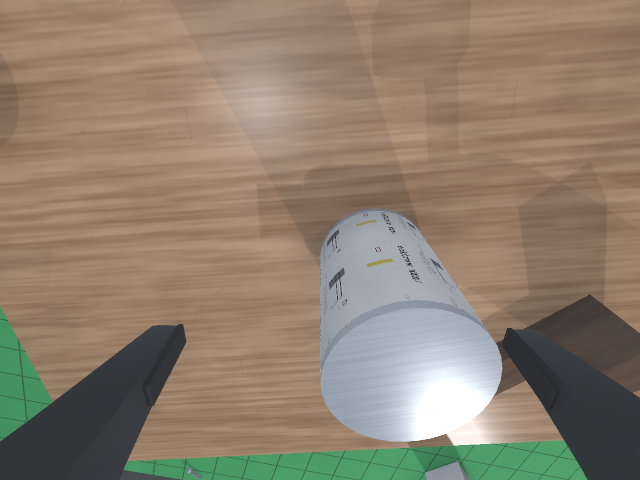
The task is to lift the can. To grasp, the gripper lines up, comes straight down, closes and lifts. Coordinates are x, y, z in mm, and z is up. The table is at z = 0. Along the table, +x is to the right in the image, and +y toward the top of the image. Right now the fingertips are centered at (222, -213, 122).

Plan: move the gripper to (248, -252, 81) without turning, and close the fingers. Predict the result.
It's held firmly, and lifts cleanly.

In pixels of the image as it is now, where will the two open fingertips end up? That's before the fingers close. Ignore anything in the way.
(280, 340) and (497, 343)

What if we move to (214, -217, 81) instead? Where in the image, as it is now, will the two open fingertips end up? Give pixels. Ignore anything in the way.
(202, 278) and (439, 281)

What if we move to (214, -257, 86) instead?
(209, 356) and (429, 358)
